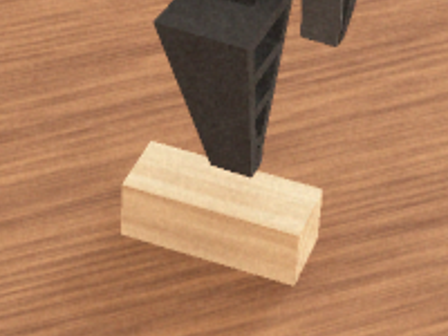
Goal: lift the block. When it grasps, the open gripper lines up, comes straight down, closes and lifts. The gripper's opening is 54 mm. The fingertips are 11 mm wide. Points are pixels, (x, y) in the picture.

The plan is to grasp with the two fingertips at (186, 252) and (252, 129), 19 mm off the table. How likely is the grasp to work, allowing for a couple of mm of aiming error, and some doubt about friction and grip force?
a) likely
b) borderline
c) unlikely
b
